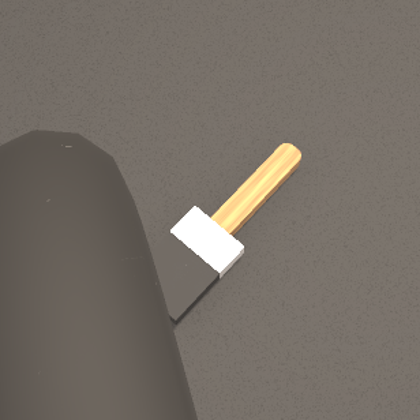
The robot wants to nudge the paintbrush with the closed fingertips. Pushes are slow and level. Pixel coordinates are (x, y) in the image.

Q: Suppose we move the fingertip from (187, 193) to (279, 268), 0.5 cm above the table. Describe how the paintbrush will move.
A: It slides, and turns clockwise by about 45° (seen from above).

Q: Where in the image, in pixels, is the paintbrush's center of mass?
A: (212, 236)
